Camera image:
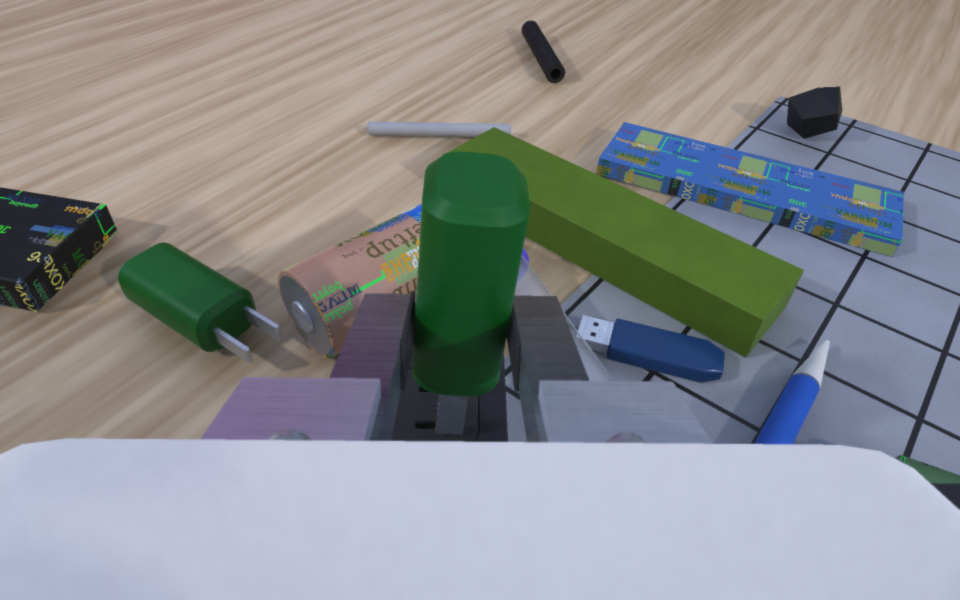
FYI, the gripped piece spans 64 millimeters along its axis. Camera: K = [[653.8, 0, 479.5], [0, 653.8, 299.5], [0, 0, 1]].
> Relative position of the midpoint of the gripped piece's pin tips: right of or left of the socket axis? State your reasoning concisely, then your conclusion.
Tip at [449, 411], socket at [431, 406]
Gap along the axis ≈ 1.9 mm
Pushed straight in, it lands at [449, 417]
Its miss has a component of 17.7 px right
Scale that way ≈ 4.11 px/mm
Offset = 17.7 / 4.11 = 4.3 mm
=> right
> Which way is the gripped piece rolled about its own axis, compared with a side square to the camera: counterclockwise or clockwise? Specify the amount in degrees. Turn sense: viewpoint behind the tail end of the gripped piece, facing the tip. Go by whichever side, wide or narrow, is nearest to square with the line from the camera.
counterclockwise, 4°
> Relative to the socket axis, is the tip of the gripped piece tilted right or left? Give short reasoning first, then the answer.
Tip at [449, 411]
50 mm back along its center line: [470, 240]
If it were straight, that would be at [451, 226]
The difference has a component of 18.4 px right
At about 5.16 px/mm, that's 18.4 / 5.16 = 3.6 mm
Its tail end leans asin(3.6 / 50) = 4° that way, so its tip points left
=> left
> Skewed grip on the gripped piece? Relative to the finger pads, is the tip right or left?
left
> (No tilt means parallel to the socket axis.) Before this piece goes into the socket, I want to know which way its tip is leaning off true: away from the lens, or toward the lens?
Away from the lens
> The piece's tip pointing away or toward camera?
away
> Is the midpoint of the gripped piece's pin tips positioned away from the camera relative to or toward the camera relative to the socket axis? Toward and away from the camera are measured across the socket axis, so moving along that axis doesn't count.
toward
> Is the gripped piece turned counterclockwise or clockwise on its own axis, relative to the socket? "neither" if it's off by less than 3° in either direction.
neither
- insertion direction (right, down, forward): [-0.03, 0.82, 0.57]
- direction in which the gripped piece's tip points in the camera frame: [-0.11, 0.76, 0.64]
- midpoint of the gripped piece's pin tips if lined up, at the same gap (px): [431, 400]
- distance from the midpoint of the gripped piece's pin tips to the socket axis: 5.8 mm
